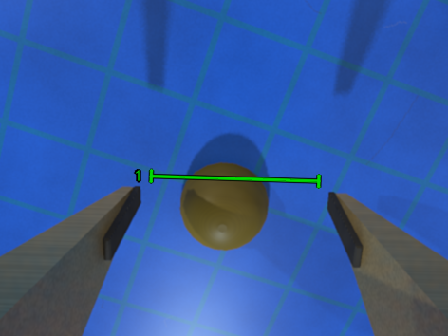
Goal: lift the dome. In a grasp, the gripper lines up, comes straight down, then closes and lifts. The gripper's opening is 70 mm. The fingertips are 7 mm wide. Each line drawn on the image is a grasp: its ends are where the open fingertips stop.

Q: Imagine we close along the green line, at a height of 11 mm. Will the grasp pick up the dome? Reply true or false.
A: false
